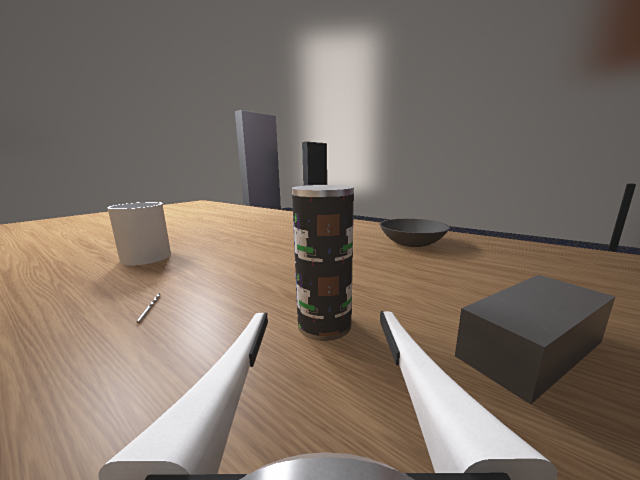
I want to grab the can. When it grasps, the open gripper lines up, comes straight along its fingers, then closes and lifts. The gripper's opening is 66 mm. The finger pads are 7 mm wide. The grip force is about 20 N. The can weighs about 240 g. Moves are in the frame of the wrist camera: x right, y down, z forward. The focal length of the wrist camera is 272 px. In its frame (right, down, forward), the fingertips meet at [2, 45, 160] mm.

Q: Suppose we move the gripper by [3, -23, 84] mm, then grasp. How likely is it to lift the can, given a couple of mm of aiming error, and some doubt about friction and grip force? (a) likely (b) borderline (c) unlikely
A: b

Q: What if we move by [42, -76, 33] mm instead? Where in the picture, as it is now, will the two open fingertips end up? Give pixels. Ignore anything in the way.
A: [336, 196] and [429, 195]

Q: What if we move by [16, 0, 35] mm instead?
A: [299, 303] and [392, 302]

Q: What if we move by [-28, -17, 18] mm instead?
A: [230, 283] and [331, 282]

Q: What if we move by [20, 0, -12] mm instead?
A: [299, 323] and [421, 322]

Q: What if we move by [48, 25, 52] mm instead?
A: [341, 330] and [426, 329]

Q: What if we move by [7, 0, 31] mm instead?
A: [286, 304] and [380, 303]

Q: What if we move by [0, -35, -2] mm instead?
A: [267, 258] and [380, 257]

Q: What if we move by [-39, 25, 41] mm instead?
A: [225, 334] and [314, 334]
